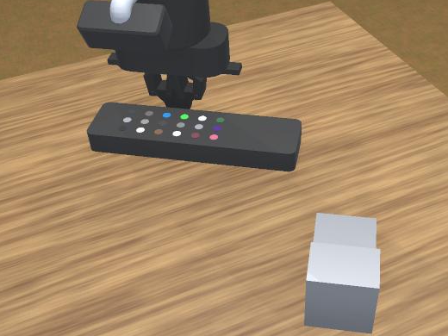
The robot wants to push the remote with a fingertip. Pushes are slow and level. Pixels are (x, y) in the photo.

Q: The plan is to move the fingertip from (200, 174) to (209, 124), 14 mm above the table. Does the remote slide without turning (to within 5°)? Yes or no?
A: No
